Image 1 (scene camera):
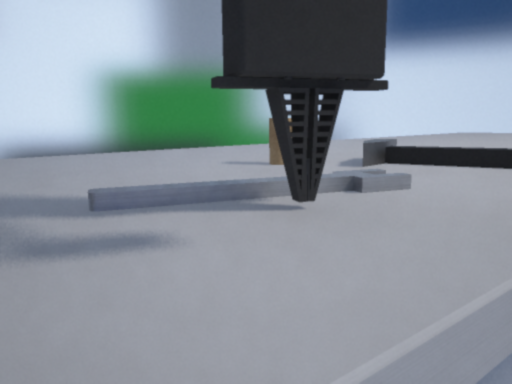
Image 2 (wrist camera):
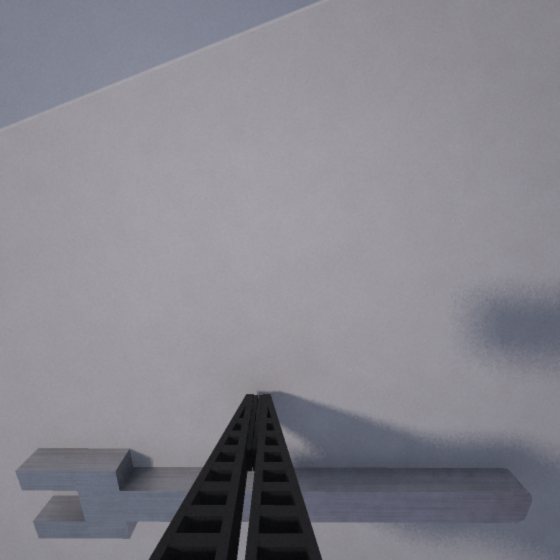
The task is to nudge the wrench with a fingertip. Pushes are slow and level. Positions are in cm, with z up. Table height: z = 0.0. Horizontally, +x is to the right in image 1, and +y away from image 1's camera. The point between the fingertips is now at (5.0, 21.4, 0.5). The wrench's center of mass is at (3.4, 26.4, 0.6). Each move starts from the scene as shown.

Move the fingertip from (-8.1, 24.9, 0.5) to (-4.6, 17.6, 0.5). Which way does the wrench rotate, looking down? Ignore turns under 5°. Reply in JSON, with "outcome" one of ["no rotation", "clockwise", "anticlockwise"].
{"outcome": "anticlockwise"}

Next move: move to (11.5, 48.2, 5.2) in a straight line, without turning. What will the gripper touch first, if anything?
Nothing

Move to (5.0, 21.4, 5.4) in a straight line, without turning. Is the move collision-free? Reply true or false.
true

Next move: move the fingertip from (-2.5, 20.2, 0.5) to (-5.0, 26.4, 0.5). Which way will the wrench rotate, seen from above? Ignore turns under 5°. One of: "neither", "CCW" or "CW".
CW

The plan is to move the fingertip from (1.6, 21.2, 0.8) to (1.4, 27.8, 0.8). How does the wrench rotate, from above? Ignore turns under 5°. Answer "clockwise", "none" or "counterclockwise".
clockwise

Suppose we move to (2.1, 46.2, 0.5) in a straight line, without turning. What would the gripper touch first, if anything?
The wrench

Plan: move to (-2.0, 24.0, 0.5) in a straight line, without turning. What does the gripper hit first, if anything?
The wrench
